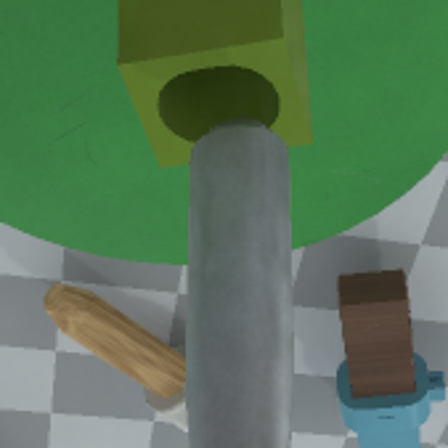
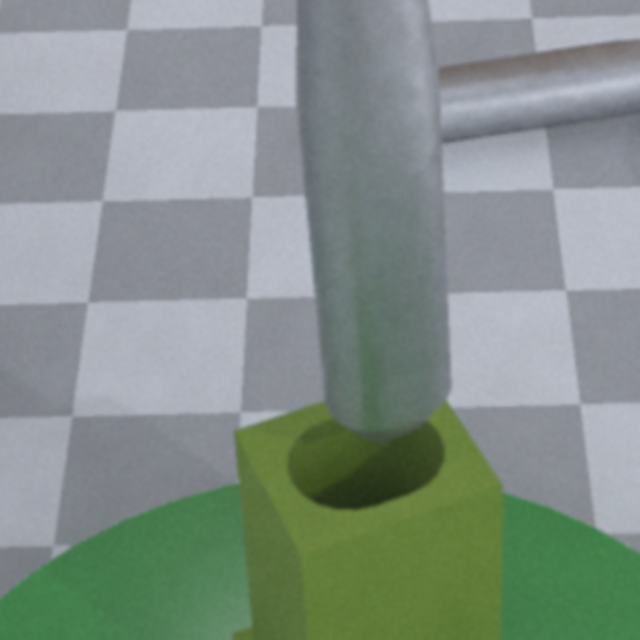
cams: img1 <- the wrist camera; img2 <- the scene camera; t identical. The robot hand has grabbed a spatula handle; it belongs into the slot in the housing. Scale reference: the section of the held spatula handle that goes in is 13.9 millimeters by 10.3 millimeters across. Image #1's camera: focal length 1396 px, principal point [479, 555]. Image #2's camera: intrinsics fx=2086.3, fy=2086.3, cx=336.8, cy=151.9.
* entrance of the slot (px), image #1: [219, 106]
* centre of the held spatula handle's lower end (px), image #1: [239, 136]
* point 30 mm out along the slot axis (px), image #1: [224, 266]
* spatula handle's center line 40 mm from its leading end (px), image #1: [240, 362]
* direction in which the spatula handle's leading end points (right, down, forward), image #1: [-0.08, -0.87, 0.48]
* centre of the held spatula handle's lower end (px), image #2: [390, 416]
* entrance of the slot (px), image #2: [366, 457]
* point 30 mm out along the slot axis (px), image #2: [357, 247]
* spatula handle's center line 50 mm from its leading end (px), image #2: [364, 35]
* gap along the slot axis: 5.8 mm
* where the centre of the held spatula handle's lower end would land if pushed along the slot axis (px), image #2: [391, 453]
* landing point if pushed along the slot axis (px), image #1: [238, 107]
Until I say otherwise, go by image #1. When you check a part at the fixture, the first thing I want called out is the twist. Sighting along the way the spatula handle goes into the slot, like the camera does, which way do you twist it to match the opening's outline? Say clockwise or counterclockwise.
clockwise
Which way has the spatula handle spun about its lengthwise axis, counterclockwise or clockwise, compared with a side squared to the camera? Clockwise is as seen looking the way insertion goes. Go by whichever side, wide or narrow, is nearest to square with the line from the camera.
counterclockwise
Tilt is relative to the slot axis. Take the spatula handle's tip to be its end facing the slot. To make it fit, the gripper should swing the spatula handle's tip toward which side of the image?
Left
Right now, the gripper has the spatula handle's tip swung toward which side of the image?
Right
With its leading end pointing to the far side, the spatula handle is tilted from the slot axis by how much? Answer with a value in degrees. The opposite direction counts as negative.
0
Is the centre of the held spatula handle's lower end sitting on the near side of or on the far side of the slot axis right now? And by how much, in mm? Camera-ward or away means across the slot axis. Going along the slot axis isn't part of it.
far side, 0.1 mm
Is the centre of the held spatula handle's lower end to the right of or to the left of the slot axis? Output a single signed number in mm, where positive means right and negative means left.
2.8
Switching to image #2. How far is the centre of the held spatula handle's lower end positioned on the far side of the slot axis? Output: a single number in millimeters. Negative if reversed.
0.3
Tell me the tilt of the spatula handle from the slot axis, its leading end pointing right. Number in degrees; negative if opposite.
2
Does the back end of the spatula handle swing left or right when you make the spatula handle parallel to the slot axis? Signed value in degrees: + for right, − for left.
2
